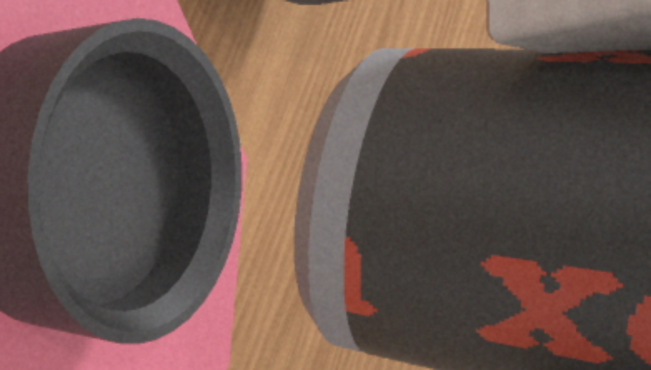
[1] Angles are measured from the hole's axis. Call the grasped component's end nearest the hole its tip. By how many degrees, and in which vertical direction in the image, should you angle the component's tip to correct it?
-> 5° down
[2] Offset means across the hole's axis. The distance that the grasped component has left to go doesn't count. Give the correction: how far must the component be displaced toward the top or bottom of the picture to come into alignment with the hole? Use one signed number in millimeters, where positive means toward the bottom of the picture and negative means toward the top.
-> -1 mm
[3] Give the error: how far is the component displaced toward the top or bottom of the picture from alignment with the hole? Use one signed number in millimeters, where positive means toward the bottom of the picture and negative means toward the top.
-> +1 mm
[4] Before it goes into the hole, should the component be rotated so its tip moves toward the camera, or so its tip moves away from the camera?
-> It should be rotated so its tip moves away from the camera.
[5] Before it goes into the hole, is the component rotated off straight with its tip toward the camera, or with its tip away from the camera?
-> It's rotated with its tip toward the camera.
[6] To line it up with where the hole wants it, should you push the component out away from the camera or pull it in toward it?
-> Pull in
